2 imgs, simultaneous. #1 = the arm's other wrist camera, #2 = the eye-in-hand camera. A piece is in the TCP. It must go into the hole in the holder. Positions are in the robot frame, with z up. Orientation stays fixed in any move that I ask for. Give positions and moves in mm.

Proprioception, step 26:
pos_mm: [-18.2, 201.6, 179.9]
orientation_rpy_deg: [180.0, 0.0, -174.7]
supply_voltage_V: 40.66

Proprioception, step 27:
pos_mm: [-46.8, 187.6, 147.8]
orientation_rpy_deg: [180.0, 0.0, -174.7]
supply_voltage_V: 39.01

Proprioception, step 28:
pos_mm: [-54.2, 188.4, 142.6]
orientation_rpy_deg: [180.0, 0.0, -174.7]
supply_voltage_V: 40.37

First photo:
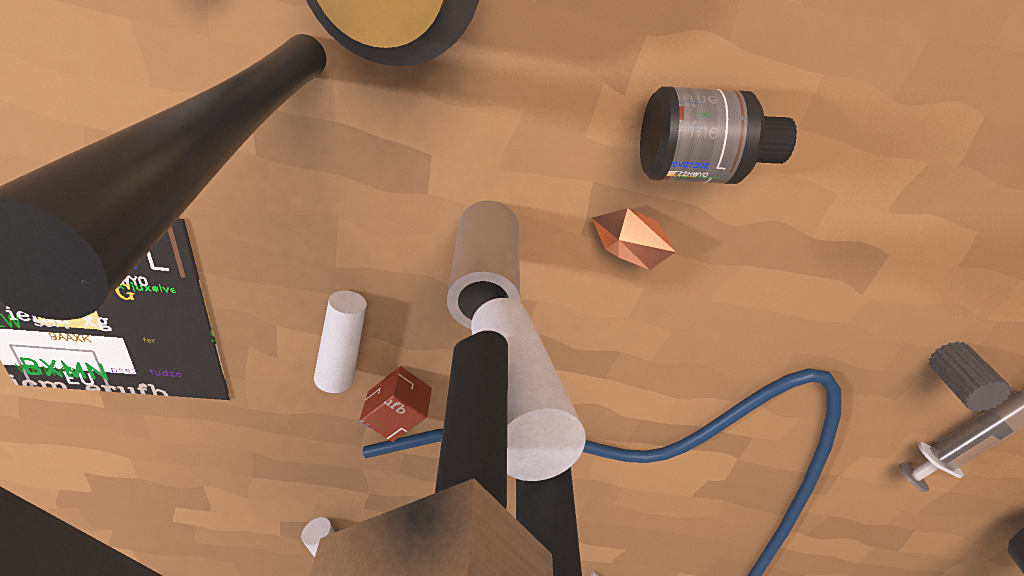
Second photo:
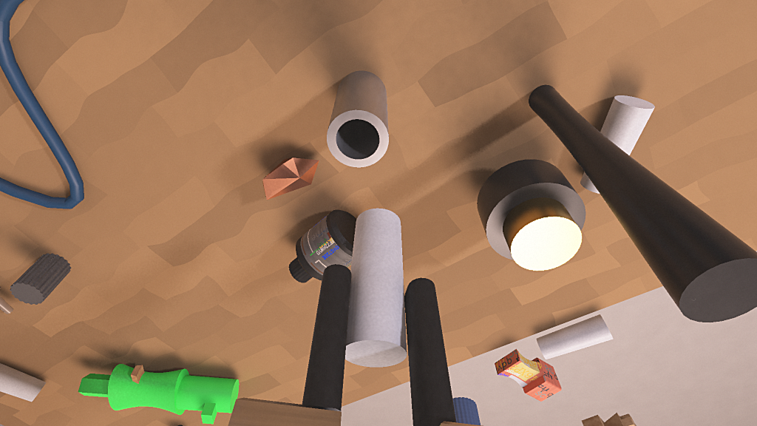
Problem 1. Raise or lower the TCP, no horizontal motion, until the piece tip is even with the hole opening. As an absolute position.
[-54.2, 188.4, 113.0]
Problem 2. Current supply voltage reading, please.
40.37 V
